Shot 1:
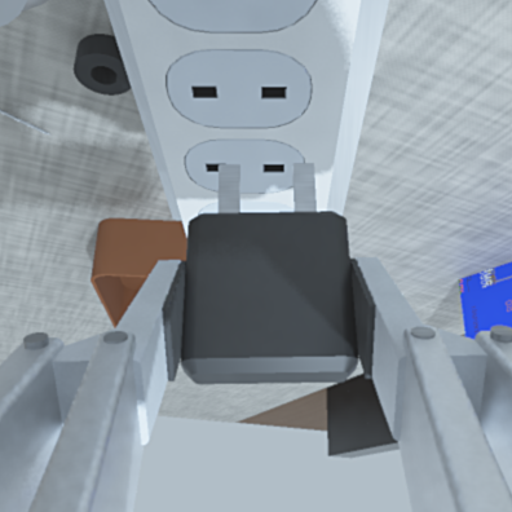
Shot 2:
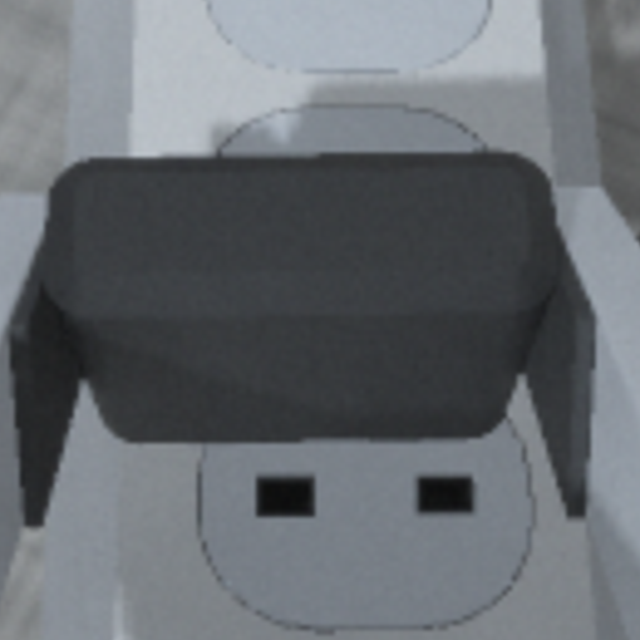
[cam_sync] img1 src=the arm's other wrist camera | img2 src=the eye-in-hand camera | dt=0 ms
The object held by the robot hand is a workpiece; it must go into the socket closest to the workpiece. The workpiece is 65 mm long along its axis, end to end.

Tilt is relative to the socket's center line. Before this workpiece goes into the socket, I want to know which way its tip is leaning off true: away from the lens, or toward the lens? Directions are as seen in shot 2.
Away from the lens
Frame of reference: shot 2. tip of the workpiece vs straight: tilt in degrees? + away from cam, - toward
+3°
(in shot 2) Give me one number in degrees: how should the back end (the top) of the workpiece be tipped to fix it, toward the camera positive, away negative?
-3°
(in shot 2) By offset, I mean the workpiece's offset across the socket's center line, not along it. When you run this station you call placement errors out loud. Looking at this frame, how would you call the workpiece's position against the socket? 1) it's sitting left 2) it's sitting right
1
